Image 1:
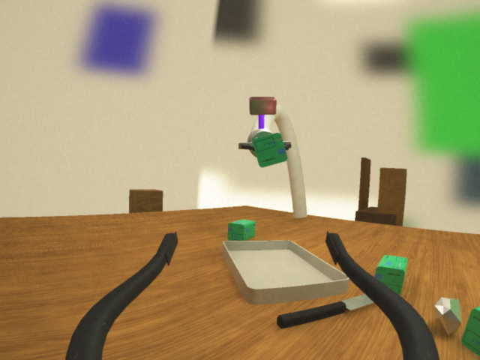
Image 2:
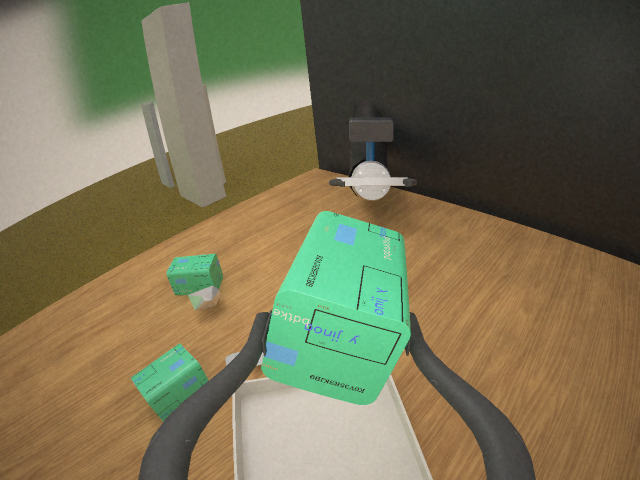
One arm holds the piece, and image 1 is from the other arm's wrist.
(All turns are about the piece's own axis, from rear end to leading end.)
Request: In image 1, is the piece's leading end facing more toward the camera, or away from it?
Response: Toward
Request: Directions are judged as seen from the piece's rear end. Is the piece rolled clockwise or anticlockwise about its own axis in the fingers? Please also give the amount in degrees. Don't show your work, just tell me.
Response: Clockwise, 14.6°
